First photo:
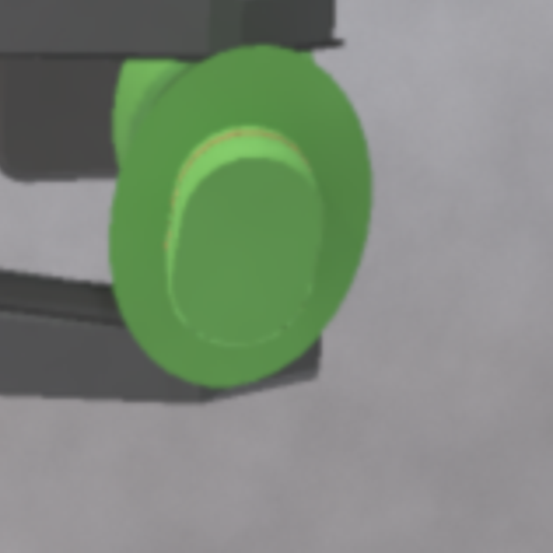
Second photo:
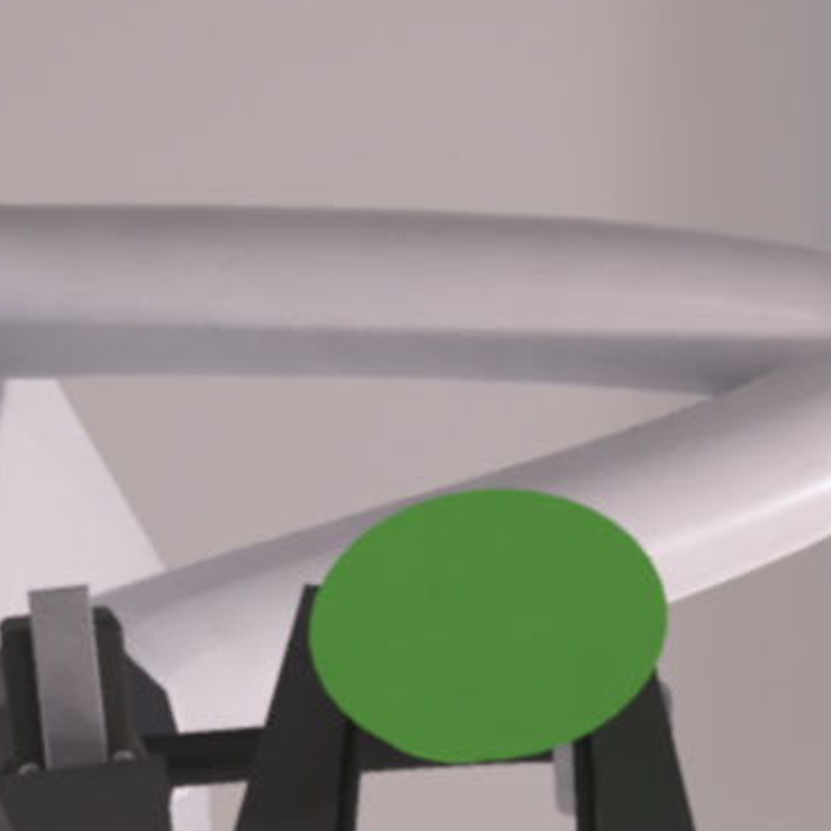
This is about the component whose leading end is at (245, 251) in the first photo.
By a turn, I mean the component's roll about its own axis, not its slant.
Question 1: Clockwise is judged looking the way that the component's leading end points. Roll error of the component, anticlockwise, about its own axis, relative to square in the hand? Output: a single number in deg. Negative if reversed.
8
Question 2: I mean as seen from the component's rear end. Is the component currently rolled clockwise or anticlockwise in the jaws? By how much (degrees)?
8° anticlockwise
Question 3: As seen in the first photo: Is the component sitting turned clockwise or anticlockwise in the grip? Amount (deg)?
8° clockwise
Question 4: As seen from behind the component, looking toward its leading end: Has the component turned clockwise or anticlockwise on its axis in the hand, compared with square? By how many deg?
8° anticlockwise
